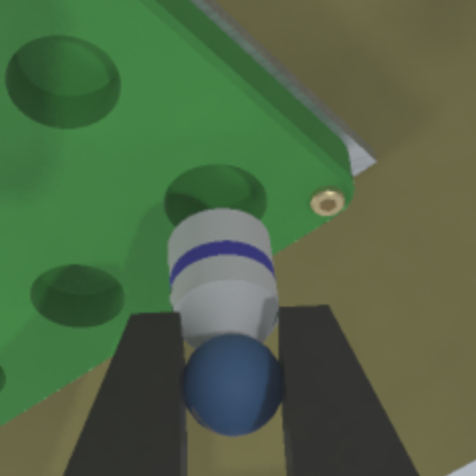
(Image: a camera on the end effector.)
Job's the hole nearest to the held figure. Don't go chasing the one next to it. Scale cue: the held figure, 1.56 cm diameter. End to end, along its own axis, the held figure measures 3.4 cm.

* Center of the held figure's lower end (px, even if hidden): (218, 243)
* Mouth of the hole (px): (215, 203)
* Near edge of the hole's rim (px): (213, 164)
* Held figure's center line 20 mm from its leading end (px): (228, 344)
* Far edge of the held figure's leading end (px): (220, 276)
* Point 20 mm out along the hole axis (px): (218, 289)
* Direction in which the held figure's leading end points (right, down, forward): [-0.05, -0.74, 0.67]
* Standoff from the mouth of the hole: 19.3 mm
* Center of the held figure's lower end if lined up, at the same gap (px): (218, 286)
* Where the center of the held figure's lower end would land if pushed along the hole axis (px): (215, 160)
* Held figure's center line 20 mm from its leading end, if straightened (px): (222, 344)

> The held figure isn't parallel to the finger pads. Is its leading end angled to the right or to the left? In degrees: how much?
2° left

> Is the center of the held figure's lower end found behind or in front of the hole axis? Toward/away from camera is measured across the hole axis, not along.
In front

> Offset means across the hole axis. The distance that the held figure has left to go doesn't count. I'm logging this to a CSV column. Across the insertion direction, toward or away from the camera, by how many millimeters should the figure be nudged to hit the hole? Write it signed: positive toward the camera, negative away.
-9.7

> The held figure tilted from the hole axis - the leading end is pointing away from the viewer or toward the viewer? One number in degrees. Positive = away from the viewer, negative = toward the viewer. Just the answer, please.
0

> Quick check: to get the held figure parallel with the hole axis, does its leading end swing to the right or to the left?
Right
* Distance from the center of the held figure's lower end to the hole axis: 9.7 mm
